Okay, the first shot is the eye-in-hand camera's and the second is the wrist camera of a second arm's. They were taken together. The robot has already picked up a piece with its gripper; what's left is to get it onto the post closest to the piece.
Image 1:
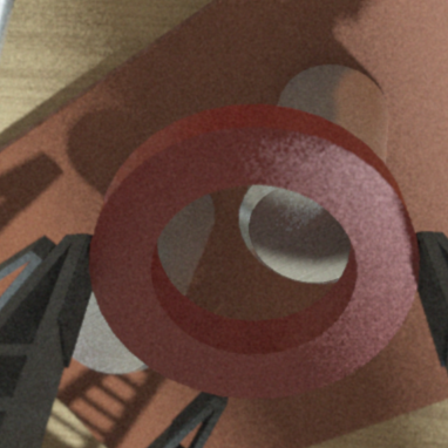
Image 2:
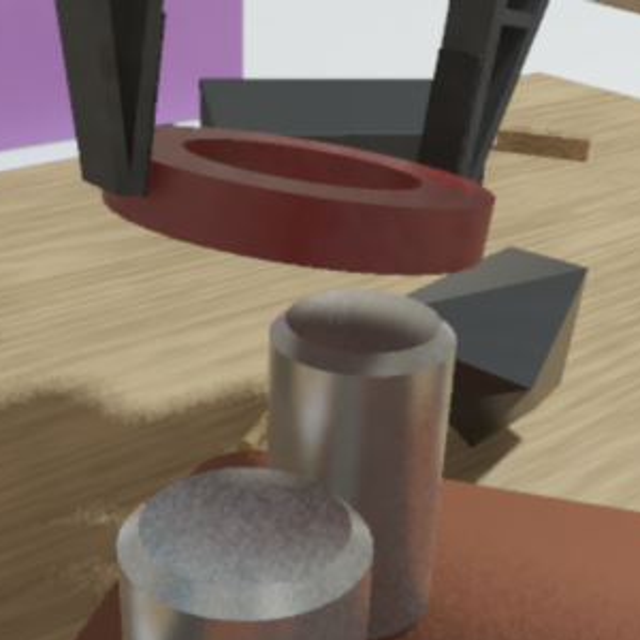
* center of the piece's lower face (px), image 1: (253, 243)
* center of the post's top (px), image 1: (306, 234)
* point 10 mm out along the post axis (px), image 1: (298, 275)
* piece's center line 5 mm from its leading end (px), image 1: (253, 264)
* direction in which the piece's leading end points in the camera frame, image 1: [0.01, -0.39, 0.92]
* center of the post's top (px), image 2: (363, 319)
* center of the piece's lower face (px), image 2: (294, 224)
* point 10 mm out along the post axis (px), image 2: (368, 241)
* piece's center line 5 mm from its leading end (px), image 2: (300, 181)
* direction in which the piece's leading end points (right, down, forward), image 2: [-0.16, 0.91, 0.39]
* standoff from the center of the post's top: 11.5 mm
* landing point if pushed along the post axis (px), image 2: (291, 314)
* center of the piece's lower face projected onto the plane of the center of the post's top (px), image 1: (267, 199)
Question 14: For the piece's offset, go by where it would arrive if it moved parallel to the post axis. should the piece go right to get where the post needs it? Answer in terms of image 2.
yes
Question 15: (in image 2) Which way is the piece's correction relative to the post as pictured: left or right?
Right
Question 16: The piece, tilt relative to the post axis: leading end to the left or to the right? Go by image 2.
left
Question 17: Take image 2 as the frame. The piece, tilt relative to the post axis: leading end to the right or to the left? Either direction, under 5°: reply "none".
left
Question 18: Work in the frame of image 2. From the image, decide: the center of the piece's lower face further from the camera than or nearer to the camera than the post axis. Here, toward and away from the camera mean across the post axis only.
further
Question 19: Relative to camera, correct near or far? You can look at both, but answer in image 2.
Near
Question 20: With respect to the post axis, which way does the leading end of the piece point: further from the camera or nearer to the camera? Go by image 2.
nearer
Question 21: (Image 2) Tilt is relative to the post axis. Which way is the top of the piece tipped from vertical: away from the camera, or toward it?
away
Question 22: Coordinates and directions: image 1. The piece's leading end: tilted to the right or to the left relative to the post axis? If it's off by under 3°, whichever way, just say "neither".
left
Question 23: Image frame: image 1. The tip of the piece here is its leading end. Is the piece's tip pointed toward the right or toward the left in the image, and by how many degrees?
Toward the left, 10°
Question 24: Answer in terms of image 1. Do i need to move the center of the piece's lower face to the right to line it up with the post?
yes
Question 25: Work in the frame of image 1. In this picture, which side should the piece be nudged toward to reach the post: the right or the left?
It should be nudged toward the right.
